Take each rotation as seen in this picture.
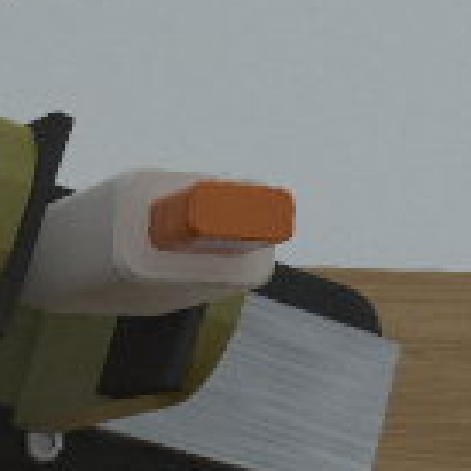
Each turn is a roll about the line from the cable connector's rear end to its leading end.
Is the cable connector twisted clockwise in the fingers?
No
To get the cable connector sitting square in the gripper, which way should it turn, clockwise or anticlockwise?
Clockwise
